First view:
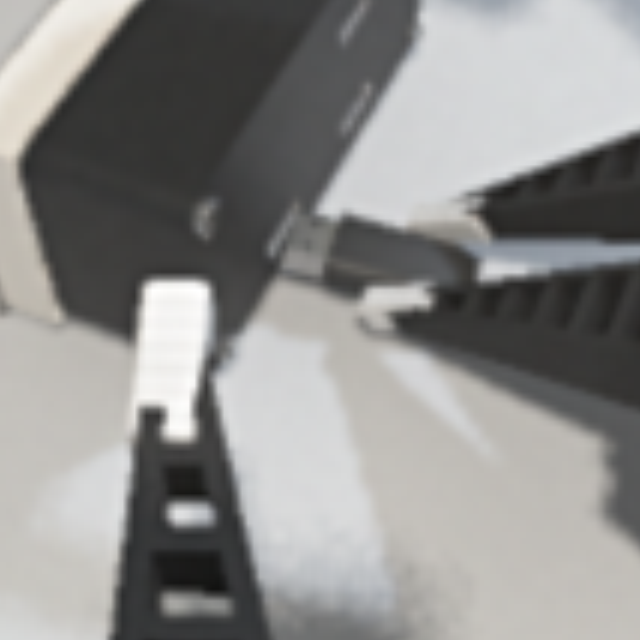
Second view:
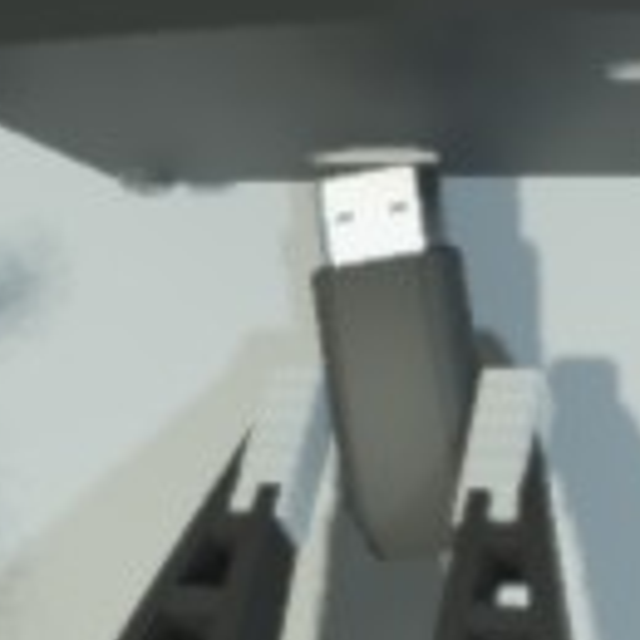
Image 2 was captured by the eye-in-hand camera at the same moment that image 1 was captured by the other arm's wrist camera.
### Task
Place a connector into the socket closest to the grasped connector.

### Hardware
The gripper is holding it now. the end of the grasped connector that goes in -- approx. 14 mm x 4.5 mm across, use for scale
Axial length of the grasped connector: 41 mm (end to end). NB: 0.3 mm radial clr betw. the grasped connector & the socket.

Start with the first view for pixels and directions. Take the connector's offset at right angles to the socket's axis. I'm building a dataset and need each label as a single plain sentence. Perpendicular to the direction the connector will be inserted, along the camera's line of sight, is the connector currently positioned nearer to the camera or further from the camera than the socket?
It is positioned further from the camera.

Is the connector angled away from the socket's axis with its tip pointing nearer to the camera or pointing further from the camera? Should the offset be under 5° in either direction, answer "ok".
Nearer

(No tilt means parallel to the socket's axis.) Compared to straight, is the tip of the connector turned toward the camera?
Yes
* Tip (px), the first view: [291, 235]
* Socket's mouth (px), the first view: [284, 226]
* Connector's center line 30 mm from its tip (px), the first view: [427, 274]
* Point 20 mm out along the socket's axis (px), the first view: [371, 256]
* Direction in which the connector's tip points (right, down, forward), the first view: [-0.96, -0.27, 0.10]
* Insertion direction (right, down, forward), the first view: [-0.90, -0.31, 0.31]
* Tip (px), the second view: [373, 174]
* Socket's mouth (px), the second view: [368, 156]
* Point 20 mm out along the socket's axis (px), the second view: [357, 345]
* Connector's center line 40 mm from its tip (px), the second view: [431, 546]
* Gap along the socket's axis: 2 mm
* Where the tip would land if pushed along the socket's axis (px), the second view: [374, 160]
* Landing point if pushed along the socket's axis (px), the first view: [284, 232]
